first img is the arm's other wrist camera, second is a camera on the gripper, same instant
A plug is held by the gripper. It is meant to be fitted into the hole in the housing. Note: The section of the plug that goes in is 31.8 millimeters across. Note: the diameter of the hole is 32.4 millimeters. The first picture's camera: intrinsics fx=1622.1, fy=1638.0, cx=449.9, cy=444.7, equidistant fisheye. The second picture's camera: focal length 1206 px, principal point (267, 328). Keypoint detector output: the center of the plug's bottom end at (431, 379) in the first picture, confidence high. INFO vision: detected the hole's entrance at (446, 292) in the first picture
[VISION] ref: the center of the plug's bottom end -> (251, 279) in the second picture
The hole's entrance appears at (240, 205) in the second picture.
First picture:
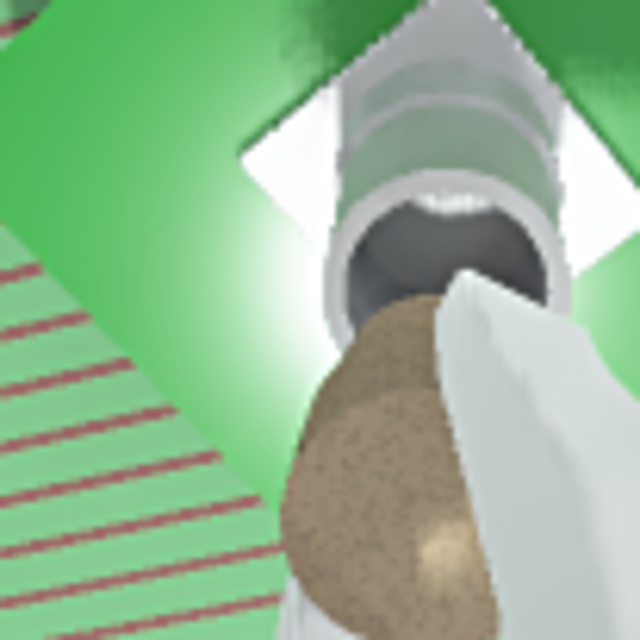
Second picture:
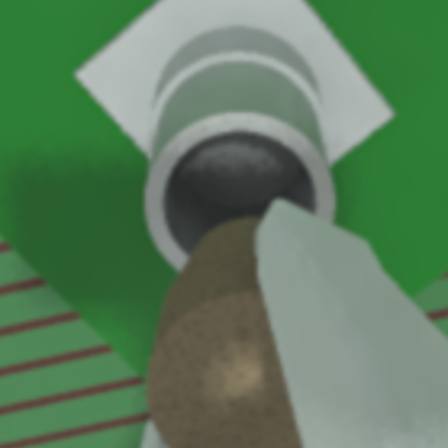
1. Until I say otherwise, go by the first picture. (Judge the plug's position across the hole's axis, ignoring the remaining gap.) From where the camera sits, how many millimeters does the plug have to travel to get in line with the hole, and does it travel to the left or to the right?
1.9 mm, to the right

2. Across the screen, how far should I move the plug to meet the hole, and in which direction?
1.9 mm to the right
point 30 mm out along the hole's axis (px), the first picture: (445, 366)
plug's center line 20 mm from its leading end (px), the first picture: (430, 442)
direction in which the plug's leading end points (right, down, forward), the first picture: [0.00, -0.43, 0.90]
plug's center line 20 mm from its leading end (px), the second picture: (253, 327)
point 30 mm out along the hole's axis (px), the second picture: (241, 261)
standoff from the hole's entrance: 36.4 mm
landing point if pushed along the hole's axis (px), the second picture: (248, 208)
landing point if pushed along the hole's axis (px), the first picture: (434, 287)

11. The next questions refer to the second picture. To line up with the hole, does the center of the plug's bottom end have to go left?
yes

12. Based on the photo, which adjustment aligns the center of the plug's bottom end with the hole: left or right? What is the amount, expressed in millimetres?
1.8 mm left

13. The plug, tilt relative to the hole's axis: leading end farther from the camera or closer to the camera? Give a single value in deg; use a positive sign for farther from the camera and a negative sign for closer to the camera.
0
